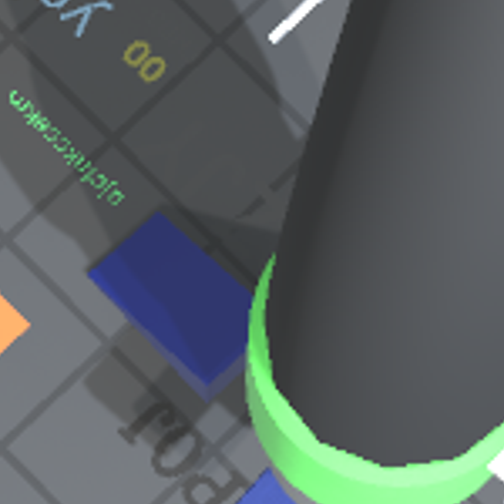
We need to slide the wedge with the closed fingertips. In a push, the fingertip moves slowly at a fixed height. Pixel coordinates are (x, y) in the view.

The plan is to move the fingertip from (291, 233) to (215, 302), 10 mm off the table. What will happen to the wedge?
It slides along with almost no turn.
